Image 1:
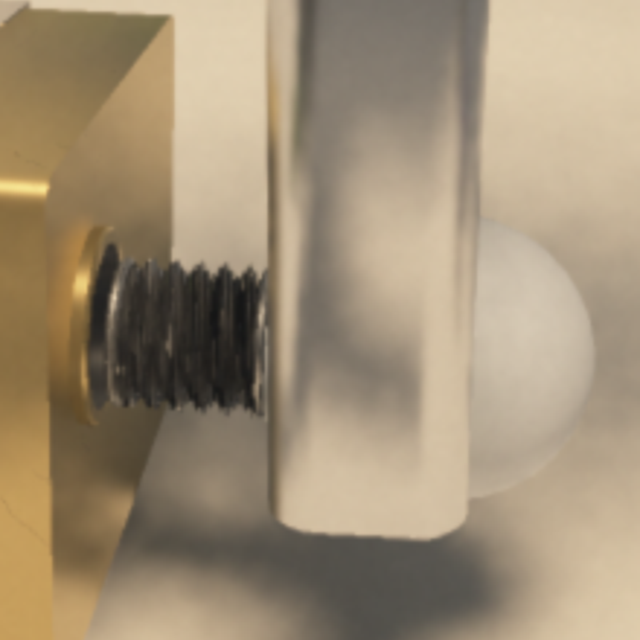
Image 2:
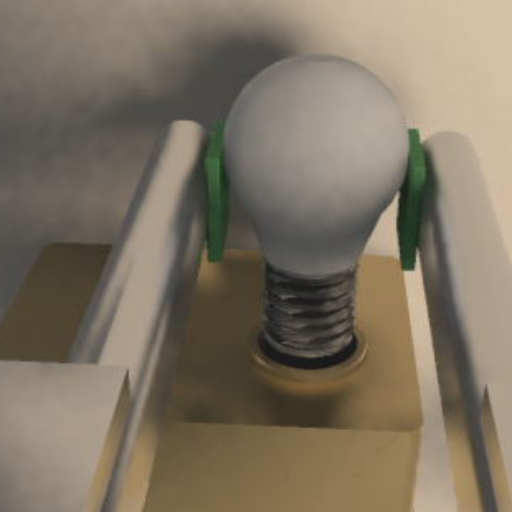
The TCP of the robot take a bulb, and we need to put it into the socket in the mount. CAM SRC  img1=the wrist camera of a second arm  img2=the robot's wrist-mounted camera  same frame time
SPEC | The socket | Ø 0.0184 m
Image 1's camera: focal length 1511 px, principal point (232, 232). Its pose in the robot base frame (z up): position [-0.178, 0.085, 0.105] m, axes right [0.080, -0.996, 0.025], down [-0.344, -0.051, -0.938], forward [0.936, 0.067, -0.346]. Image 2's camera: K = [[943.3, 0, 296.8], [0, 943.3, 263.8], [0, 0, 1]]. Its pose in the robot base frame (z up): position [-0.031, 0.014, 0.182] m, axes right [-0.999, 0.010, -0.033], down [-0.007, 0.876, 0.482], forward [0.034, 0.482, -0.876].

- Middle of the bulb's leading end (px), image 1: (117, 331)
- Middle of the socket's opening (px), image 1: (106, 325)
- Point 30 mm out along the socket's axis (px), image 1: (380, 345)
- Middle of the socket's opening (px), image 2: (307, 340)
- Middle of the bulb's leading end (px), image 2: (307, 333)
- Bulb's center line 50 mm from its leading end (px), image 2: (319, 65)
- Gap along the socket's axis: 1.2 mm
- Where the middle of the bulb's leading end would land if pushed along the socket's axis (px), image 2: (307, 338)
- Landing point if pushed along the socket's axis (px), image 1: (106, 330)

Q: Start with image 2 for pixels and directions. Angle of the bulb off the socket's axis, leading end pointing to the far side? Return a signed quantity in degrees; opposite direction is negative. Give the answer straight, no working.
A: 0.1

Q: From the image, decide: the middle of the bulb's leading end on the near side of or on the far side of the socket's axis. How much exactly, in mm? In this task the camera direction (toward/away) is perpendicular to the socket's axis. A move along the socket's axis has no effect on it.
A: Far side, 0.6 mm
